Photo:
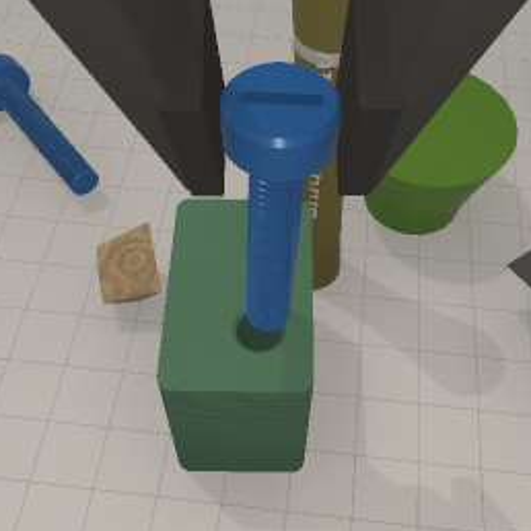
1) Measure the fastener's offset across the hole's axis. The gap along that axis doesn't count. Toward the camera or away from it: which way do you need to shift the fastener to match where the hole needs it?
Toward
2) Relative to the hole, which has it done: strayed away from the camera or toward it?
away
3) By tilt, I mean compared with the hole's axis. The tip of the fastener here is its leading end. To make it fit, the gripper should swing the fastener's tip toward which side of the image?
Right
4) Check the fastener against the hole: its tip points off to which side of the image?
Left
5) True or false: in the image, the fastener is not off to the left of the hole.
True
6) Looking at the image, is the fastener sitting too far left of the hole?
No
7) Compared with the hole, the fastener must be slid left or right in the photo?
Left
